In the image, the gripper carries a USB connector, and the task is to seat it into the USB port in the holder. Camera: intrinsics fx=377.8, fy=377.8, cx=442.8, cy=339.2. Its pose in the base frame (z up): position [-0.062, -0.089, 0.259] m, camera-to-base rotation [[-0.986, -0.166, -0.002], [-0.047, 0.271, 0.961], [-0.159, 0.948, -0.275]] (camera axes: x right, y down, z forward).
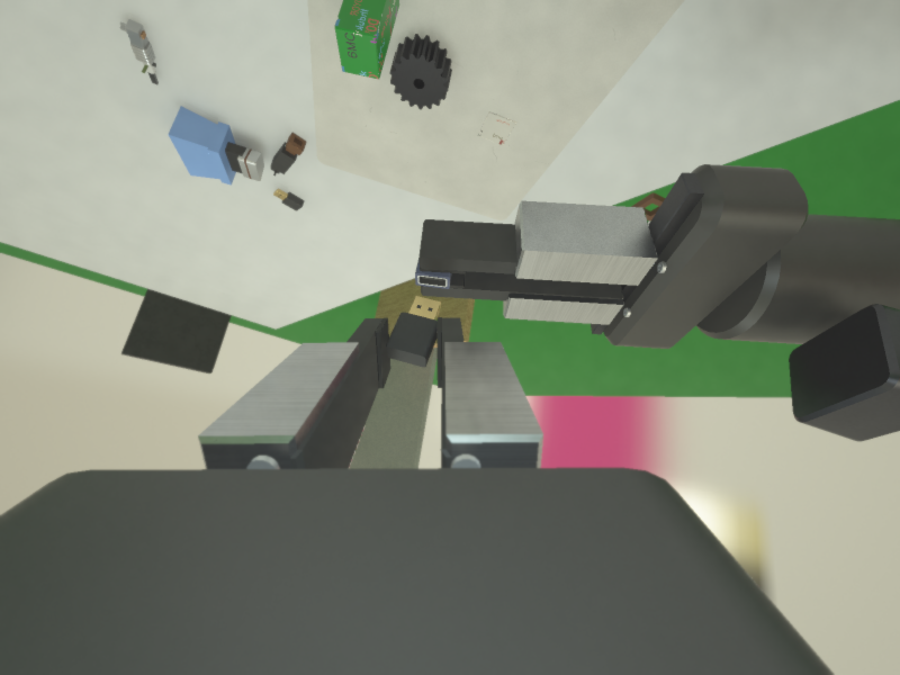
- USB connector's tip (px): (428, 301)
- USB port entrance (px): (432, 281)
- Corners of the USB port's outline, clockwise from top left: (418, 276), (445, 279), (445, 286), (419, 283)
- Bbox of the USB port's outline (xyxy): [418, 276, 445, 286]
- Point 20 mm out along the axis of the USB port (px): (425, 316)
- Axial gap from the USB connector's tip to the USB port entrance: 10.7 mm
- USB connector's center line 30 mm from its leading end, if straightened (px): (417, 358)
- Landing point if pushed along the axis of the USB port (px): (432, 283)
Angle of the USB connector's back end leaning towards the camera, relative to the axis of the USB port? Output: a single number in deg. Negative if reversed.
0.7
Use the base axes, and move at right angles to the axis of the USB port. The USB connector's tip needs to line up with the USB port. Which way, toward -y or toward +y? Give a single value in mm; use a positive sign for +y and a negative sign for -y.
-1.7
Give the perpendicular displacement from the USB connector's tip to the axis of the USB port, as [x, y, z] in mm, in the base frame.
[0.1, -1.7, -0.4]
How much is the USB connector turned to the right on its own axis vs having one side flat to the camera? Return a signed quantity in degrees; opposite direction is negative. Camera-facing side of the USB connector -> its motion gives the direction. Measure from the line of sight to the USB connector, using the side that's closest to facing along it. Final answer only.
-15.2
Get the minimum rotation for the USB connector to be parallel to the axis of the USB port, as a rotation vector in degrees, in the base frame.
[-1, -9, -2]
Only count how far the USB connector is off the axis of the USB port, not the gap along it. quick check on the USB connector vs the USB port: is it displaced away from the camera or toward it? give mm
away from the camera, 1.7 mm
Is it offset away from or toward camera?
Away
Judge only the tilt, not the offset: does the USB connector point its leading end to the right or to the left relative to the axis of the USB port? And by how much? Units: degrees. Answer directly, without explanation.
Right, 9.0°
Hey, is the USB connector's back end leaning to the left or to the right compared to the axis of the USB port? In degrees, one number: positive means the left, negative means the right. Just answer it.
9.0
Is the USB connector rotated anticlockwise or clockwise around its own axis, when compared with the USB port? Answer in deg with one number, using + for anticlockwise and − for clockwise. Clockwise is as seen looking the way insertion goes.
1.2
